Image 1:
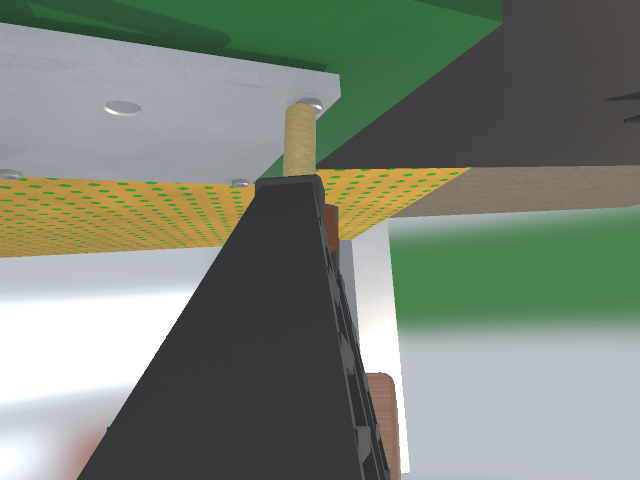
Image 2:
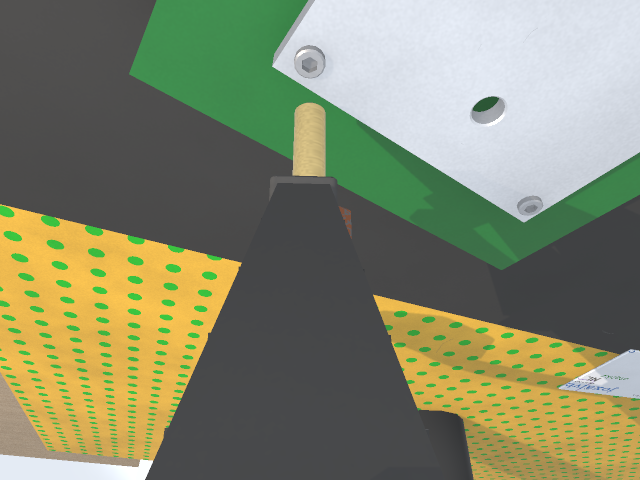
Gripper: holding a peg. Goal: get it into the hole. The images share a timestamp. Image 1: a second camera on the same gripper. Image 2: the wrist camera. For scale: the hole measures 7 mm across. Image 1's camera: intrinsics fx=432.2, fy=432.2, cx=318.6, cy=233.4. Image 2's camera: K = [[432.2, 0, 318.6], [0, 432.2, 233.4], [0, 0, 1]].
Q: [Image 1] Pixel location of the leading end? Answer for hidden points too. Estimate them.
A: [300, 110]

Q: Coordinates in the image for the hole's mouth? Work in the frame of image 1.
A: [123, 108]

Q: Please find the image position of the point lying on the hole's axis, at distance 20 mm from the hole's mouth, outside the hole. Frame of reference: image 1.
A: [124, 199]

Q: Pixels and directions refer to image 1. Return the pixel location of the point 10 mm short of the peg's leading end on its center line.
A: [299, 151]

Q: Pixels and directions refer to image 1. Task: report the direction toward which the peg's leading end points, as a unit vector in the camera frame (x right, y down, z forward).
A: [0.01, -0.92, 0.39]

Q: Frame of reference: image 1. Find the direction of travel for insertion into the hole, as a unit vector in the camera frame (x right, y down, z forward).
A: [-0.07, -0.99, 0.13]

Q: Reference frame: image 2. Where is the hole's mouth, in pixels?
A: [488, 111]

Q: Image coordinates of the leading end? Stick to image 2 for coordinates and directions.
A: [310, 110]

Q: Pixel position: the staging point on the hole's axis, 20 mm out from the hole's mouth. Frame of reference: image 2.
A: [512, 175]

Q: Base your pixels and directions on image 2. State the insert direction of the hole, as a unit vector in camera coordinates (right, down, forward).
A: [0.02, -0.77, 0.64]

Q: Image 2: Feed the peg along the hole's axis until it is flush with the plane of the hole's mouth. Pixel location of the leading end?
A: [310, 96]

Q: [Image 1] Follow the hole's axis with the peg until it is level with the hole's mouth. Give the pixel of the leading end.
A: [299, 87]

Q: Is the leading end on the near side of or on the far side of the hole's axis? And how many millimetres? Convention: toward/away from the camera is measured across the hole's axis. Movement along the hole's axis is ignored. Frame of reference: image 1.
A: 13.0 mm to the near side

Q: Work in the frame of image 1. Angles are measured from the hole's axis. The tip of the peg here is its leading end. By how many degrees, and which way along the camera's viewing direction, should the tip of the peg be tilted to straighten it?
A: 14° toward the camera

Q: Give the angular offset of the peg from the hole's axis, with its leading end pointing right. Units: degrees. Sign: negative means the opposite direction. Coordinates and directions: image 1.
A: 8

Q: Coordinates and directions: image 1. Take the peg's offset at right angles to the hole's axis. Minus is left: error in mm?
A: 36.4 mm

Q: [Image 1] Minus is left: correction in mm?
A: -36.4 mm
